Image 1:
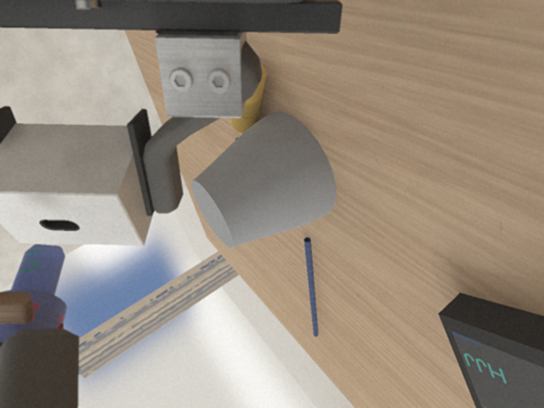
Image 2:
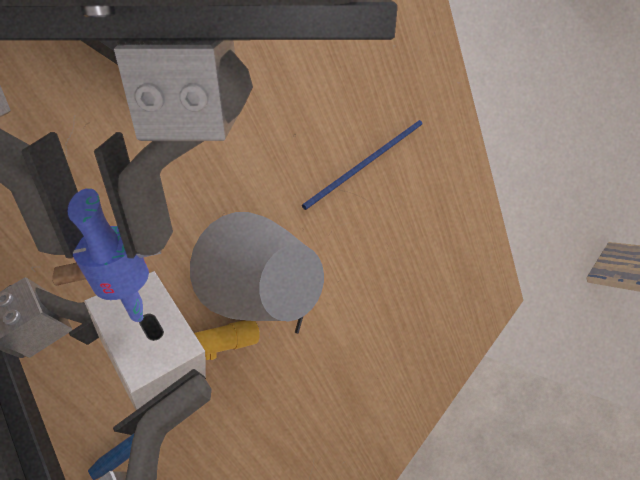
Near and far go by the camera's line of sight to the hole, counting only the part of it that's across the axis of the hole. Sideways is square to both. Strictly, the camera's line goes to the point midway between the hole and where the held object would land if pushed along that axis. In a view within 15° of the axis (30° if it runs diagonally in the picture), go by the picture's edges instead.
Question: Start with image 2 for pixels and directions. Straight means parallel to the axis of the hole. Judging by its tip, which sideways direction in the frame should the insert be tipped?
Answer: Left
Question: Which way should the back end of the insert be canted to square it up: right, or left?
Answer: It should be canted right.
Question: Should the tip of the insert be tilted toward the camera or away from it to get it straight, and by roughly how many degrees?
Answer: Away from the camera, 10°
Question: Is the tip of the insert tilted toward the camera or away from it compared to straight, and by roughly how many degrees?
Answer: Toward the camera, 10°
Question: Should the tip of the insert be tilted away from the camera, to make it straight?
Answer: Yes
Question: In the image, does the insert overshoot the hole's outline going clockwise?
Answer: Yes.
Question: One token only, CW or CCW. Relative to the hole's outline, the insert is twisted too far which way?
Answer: CW
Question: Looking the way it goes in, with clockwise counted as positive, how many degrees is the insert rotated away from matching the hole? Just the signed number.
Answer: +21
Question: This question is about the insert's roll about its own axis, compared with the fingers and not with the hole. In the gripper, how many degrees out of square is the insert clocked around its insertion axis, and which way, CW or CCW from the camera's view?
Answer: 18° CCW
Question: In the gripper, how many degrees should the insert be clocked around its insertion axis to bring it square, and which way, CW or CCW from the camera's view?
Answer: 18° CW
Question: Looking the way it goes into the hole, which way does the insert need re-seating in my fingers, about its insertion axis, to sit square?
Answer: Clockwise
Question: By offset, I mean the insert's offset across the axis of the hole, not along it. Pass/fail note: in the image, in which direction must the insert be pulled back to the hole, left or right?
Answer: Right
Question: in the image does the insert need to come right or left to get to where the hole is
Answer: right
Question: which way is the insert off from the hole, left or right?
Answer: left
